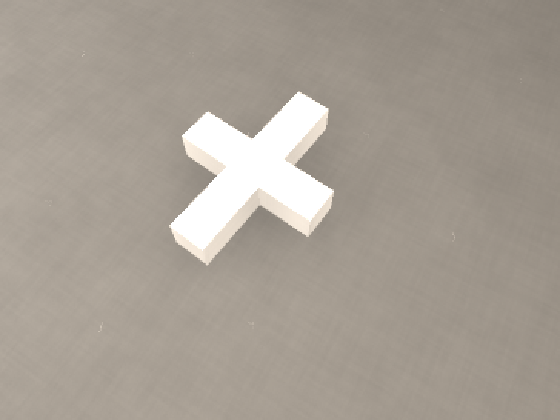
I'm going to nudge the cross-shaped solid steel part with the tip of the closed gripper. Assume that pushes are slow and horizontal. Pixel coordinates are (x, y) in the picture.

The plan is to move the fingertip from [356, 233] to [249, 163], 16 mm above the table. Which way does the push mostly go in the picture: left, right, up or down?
left

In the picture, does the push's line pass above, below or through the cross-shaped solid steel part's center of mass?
Through it

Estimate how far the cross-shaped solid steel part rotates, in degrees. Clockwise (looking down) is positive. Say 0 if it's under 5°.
0
